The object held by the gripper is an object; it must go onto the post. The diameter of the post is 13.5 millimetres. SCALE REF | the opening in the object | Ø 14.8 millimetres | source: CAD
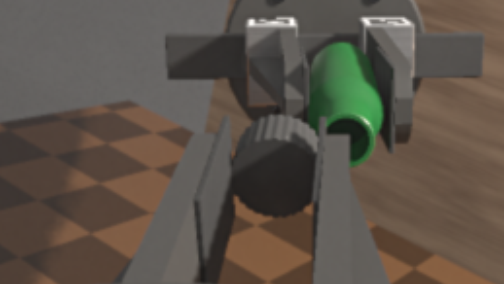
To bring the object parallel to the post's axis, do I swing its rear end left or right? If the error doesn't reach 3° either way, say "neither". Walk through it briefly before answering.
Leading end at (279, 153)
10 mm back along its center line: (275, 176)
If it were straight, that would be at (276, 168)
The difference has a component of 0.6 px left
At about 4.96 px/mm, that's 0.6 / 4.96 = 0.1 mm
Its rear end leans asin(0.1 / 10) = 1° that way, so its leading end points right
Answer: neither
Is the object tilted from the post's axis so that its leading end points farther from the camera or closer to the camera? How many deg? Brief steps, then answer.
If it were straight, the object would be seen about 17° from end-on
It's seen about 28° from end-on
Its rear end leans 28 - 17 = 11° farther from the camera, so its leading end points closer to the camera
Answer: Closer, 11°
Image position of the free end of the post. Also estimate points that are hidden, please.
(345, 140)
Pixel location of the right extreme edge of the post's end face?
(374, 143)
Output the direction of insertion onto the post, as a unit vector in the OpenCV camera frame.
[-0.01, -0.28, 0.96]
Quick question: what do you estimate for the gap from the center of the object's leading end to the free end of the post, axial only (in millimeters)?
13.4 mm
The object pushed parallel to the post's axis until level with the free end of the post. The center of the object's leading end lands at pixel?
(283, 136)
